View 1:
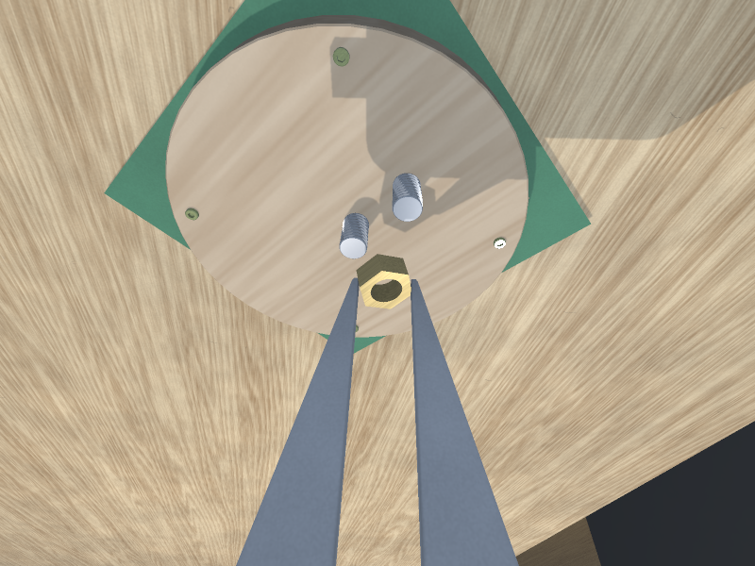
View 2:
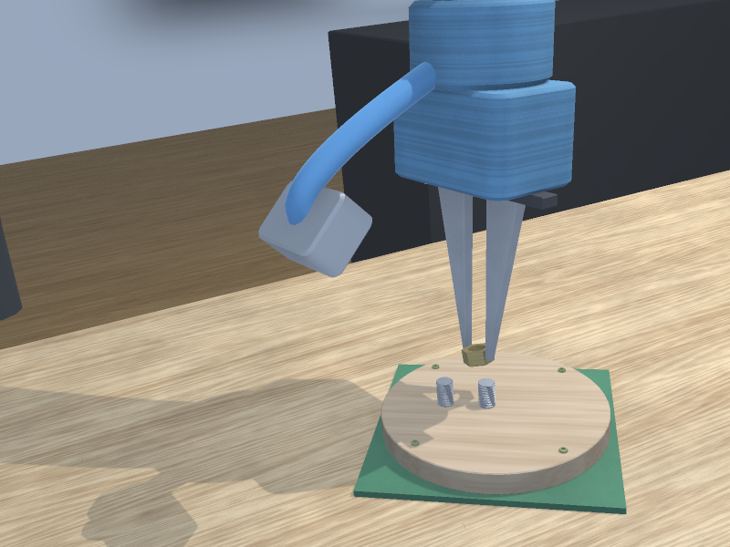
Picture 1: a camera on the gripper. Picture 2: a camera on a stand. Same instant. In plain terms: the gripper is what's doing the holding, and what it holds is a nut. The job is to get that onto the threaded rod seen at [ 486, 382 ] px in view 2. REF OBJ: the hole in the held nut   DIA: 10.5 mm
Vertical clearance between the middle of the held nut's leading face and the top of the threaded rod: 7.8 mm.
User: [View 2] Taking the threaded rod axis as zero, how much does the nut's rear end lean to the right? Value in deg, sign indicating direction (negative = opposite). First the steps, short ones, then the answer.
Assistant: Leading end at [479, 361]
10 mm back along its center line: [476, 345]
If it were straight, that would be at [478, 346]
The difference has a component of 2.2 px to the left
At about 1.73 px/mm, that's 2.2 / 1.73 = 1.3 mm
Its rear end leans asin(1.3 / 10) = 7° that way, so its leading end points to the right
Answer: -7
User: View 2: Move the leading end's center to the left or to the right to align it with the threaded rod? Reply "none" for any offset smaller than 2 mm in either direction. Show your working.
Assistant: Leading end at [479, 361], threaded rod at [486, 382]
Gap along the axis ≈ 7.8 mm
Pushed straight on, it lands at [479, 373]
Its miss has a component of 6.4 px to the left
Scale that way ≈ 1.73 px/mm
Offset = 6.4 / 1.73 = 3.7 mm
Answer: right
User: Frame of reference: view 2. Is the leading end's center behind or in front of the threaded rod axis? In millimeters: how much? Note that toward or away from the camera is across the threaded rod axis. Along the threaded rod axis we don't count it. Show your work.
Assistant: View 2: leading end at [479, 361], threaded rod at [486, 382]
View 1: leading end at [381, 273], threaded rod at [353, 248]
Let g be the gap along the axis, d the offset away from view 2's camera, and s the offset to the right in view 2
s ≈ -3.7 mm
In view 2 it looks 11.9 mm out along the axis: 0.86 g + 0.5 d = 11.9
In view 1 it looks 10.7 mm across the axis (right is positive): 0.82 d - 0.57 s = 10.7
Solving: g = 7.7 mm, d = 10.5 mm
Answer: behind, 10.5 mm
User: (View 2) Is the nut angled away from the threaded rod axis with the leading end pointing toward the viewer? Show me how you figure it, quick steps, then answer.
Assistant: If it were straight, the nut would be seen about 61° from end-on
It's seen about 71° from end-on
Its rear end leans 71 - 61 = 10° away from the viewer, so its leading end points toward the viewer
Answer: yes
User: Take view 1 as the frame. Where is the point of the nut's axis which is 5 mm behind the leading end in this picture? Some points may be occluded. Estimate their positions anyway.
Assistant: [384, 283]
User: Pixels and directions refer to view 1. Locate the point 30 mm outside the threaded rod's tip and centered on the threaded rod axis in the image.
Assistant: [345, 312]
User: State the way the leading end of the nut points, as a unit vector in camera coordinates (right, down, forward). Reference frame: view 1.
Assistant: [-0.18, -0.68, 0.71]
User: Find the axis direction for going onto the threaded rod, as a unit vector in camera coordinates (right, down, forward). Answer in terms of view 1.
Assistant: [0.02, -0.68, 0.73]
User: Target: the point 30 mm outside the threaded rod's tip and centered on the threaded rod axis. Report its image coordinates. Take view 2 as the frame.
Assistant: [484, 335]
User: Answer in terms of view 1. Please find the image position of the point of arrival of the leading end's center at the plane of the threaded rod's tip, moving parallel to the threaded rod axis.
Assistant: [382, 258]
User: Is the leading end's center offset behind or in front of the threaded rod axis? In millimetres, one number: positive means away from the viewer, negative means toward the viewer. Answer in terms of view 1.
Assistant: +3.5
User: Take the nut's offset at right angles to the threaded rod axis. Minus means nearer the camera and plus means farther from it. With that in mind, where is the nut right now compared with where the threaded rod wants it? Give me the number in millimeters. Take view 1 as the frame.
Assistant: +3.5 mm
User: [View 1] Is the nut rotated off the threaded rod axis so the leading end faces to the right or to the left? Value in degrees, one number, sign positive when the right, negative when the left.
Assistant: -12
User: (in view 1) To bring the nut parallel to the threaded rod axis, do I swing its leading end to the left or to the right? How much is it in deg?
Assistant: right, 12 degrees
